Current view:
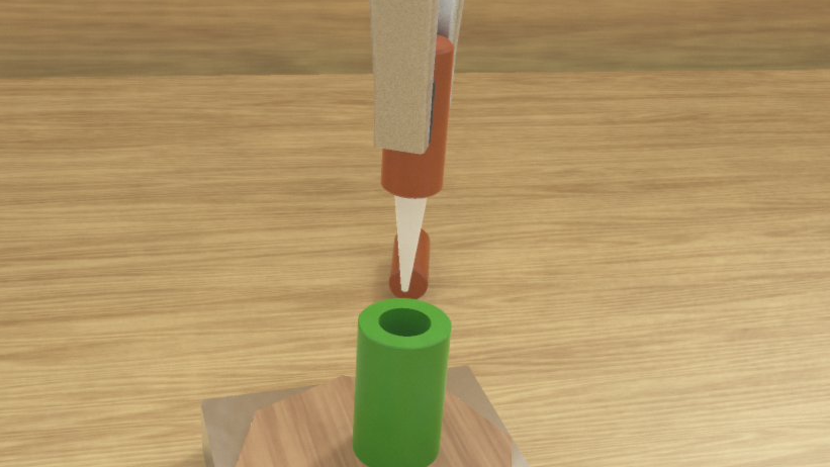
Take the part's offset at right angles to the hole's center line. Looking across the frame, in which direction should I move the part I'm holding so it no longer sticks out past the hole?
To the right.
